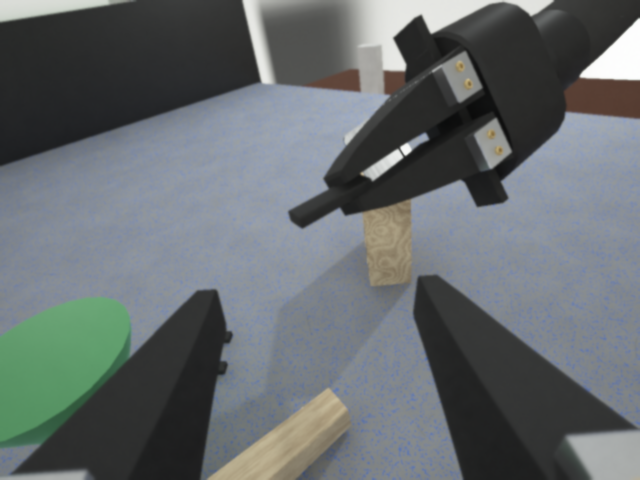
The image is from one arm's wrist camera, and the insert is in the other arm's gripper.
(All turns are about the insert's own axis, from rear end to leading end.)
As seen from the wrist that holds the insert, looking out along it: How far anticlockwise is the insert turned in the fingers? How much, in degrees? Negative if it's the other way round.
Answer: 29
